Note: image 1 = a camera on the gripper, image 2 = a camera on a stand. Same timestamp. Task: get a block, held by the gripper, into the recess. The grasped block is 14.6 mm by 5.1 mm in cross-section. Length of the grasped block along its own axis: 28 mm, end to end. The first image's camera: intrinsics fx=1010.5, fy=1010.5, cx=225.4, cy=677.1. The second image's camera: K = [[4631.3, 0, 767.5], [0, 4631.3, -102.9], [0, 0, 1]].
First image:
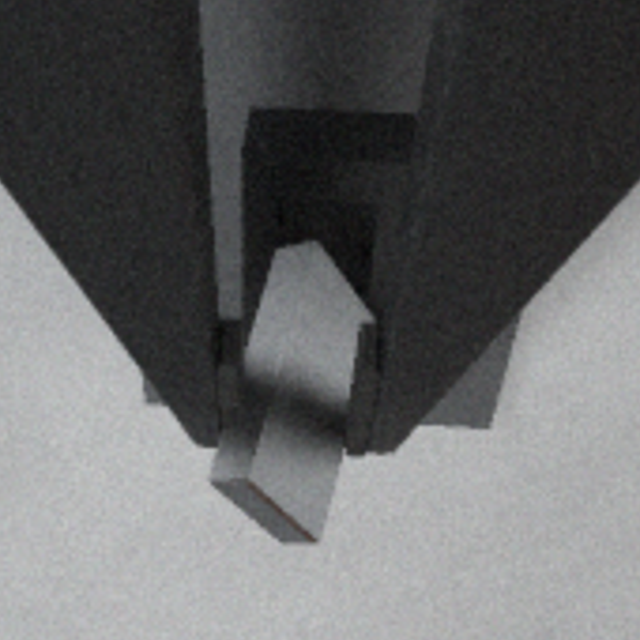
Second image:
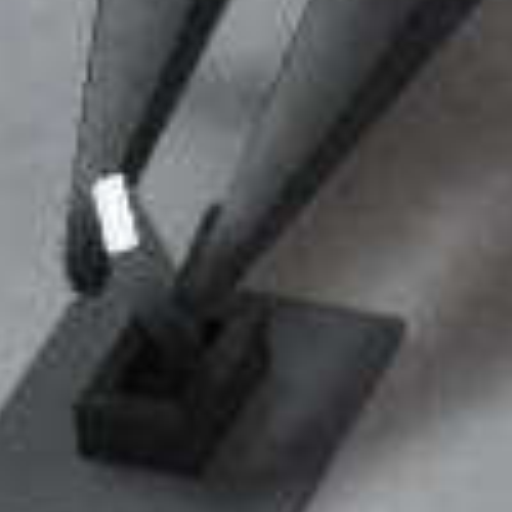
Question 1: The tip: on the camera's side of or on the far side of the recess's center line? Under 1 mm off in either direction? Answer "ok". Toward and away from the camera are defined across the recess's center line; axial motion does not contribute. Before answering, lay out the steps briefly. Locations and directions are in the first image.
The first image: tip at [330, 284], recess at [322, 282]
The second image: tip at [181, 330], recess at [171, 355]
Let g be the gap along the axis, d the offset away from the first image's camera, and s the offset to the right in the first image
s ≈ 0.9 mm
In the first image it looks 0.2 mm out along the axis: 0.59 g + 0.81 d = 0.2
In the second image it looks 3.4 mm out along the axis: 0.79 g - 0.54 d - 0.28 s = 3.4
Solving: g = 3.2 mm, d = -2.1 mm
Answer: Camera's side

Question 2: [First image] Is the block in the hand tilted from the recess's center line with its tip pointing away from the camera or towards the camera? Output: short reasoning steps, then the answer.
If it were straight, the block would be seen about 36° from end-on
It's seen about 56° from end-on
Its rear end leans 56 - 36 = 20° away from the camera, so its tip points towards the camera
Answer: Towards

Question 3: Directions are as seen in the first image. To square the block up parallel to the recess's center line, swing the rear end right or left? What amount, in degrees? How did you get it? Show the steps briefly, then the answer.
Tip at [330, 284]
20 mm back along its center line: [284, 447]
If it were straight, that would be at [316, 412]
The difference has a component of 28.3 px left
At about 9.74 px/mm, that's 28.3 / 9.74 = 2.9 mm
Its rear end leans asin(2.9 / 20) = 8° that way, so its tip points right
Answer: Right, 8 degrees

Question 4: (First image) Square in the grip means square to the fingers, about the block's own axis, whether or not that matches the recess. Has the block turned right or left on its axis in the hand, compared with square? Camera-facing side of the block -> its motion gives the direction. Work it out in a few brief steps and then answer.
Across its tip, its midline runs from [314, 287] to [346, 282]
Square in the fingers, that would run from [312, 281] to [348, 288]
So it's rolled about 32° left
Answer: Left

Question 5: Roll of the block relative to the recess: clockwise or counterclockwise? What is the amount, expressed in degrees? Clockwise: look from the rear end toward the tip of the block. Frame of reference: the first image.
Counterclockwise, 30 degrees

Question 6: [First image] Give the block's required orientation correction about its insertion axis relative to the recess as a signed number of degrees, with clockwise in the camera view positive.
30°
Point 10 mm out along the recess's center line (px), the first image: [315, 341]
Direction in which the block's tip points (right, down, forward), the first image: [0.26, -0.94, 0.21]
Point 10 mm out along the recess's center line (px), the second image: [166, 300]
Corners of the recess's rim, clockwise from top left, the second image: [163, 308], [230, 320], [179, 403], [110, 391]
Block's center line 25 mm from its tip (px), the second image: [122, 227]
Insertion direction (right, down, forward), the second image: [0.00, 0.84, 0.54]
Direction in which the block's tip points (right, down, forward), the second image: [0.24, 0.65, 0.72]
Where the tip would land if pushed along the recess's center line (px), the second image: [182, 347]
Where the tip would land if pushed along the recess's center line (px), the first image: [332, 266]
